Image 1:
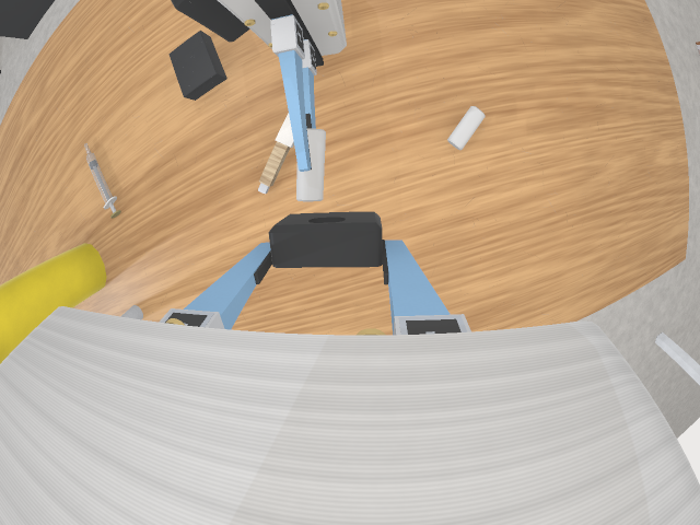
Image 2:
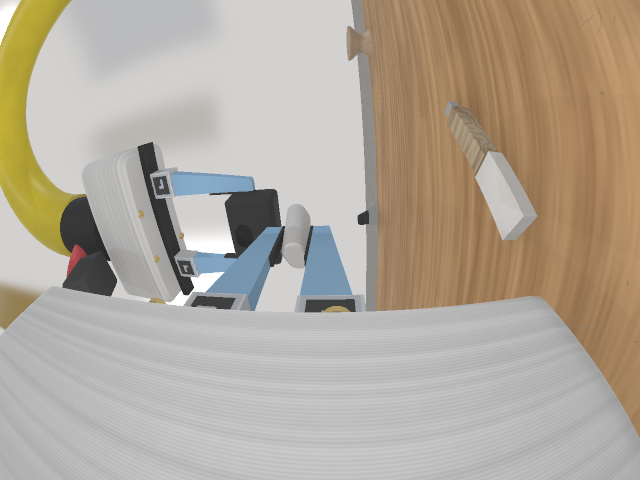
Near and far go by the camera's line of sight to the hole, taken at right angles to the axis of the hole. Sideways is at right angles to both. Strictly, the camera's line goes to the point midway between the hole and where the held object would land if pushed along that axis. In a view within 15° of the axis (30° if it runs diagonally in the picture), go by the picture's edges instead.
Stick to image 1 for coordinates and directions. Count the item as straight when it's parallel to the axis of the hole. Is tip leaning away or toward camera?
toward
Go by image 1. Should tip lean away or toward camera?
away
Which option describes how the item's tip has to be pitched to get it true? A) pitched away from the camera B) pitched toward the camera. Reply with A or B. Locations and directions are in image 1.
A
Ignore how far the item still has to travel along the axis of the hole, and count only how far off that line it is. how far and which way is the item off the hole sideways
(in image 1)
6.9 mm left
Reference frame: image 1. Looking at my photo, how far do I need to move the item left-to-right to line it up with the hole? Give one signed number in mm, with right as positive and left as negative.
+6.9 mm
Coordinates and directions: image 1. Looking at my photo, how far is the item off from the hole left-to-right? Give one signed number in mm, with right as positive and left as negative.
-6.9 mm
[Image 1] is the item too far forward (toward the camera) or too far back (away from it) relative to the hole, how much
too far back, 34.3 mm
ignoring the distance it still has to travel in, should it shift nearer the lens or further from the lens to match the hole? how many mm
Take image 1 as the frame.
nearer the lens, 34.3 mm
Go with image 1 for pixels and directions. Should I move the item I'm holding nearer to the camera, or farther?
I should move it nearer.
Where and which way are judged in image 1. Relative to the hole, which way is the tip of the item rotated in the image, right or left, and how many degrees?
Left, 5 degrees
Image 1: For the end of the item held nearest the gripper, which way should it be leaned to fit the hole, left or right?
left
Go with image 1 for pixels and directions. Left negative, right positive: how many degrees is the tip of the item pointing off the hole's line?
-5°
